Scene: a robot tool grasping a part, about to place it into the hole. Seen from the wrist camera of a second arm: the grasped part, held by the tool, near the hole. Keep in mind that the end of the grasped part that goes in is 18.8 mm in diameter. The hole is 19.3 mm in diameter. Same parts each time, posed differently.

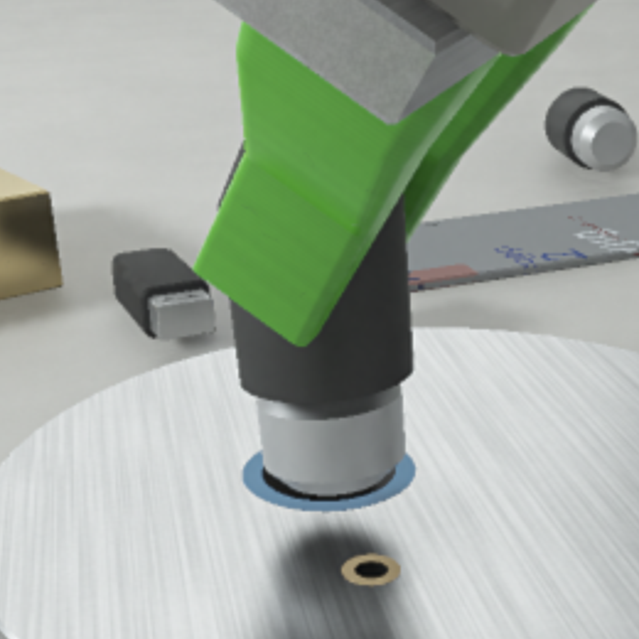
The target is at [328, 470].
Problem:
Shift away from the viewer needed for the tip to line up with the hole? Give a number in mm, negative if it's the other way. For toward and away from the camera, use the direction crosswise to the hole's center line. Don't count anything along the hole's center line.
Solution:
13

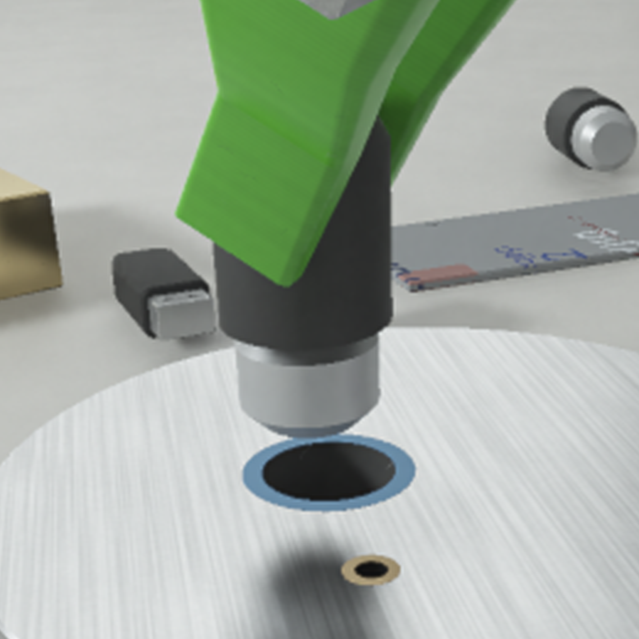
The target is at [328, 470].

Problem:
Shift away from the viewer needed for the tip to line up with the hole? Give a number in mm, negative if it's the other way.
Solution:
7

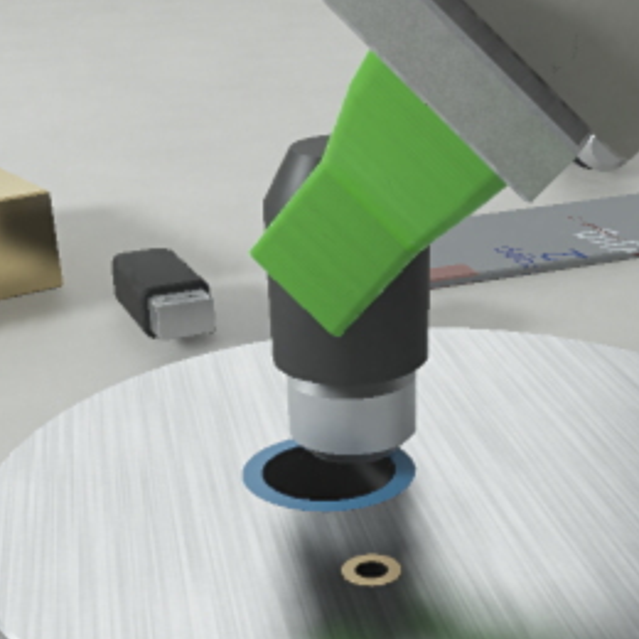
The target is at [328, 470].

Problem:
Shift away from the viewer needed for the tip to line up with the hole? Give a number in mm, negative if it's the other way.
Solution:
-7

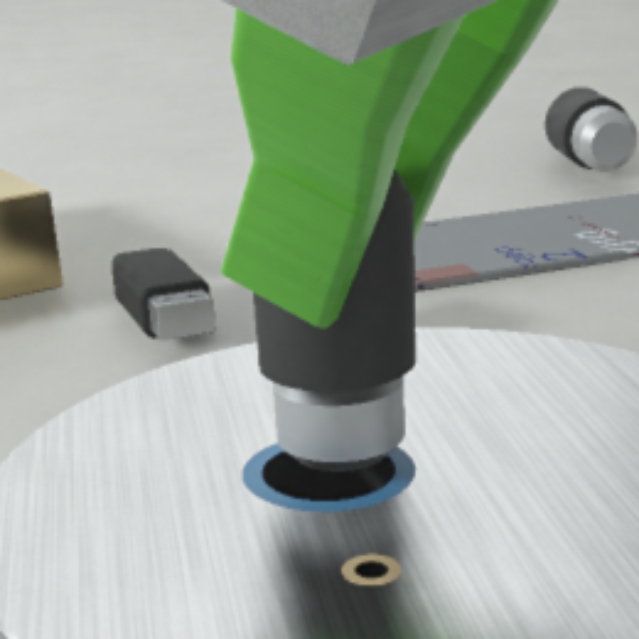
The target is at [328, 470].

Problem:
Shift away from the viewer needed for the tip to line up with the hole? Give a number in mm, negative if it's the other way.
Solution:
-5

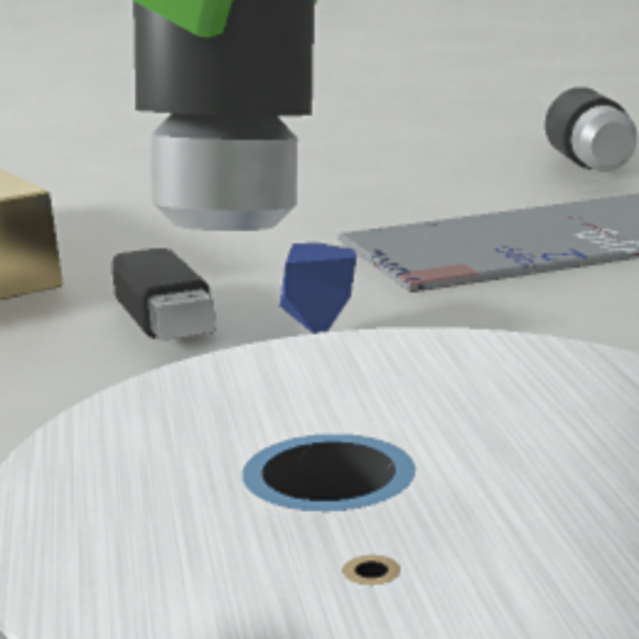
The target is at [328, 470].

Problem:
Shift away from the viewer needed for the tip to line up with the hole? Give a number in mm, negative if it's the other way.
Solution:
-3
